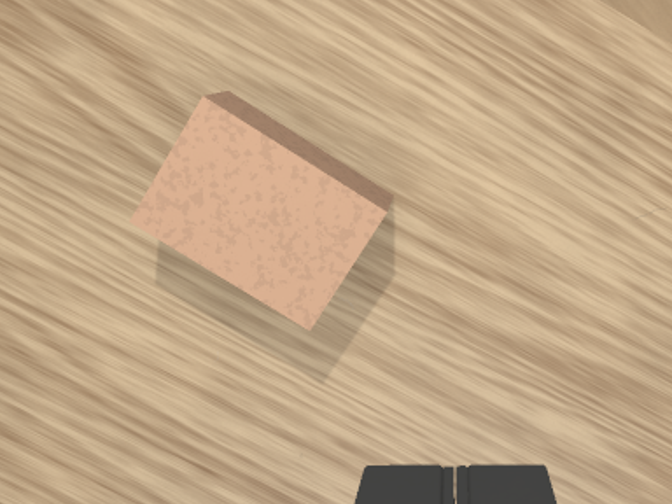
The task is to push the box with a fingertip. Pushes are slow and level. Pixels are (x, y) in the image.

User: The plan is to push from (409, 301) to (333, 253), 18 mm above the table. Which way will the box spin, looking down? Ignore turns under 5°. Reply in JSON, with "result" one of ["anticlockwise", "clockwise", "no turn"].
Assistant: {"result": "no turn"}

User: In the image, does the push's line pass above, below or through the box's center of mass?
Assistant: Through it

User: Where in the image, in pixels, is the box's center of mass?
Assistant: (268, 208)

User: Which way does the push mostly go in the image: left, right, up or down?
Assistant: left
